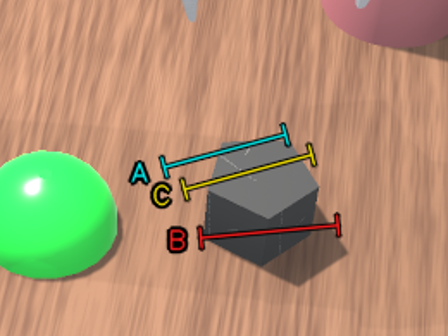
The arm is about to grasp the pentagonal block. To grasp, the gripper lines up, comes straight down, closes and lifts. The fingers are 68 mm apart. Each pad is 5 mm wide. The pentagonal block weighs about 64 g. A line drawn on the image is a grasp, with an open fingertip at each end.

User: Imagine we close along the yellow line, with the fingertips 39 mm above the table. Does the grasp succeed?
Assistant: No
